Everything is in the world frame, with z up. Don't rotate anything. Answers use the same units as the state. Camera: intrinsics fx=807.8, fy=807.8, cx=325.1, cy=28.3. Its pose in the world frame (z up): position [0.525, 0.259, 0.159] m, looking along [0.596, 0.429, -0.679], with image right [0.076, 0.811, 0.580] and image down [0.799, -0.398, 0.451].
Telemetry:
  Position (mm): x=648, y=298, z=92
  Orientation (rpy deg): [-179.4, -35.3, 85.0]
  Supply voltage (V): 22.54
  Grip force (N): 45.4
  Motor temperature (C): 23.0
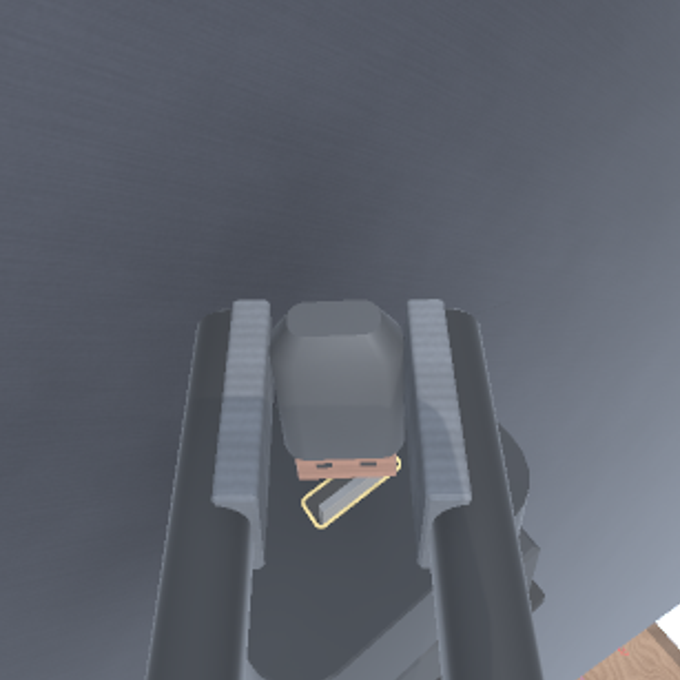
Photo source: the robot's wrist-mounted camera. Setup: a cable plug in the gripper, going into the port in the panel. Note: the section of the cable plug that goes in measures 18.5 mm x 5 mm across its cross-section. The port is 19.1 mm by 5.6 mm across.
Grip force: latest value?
45.4 N

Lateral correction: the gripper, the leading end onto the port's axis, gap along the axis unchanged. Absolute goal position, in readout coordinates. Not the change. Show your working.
Now at x=648, y=298, z=92
Move by x=0, y=0, z=2
x: 648 + 0 = 648
y: 298 + 0 = 298
z: 92 + 2 = 94
Final answer: x=648, y=298, z=94
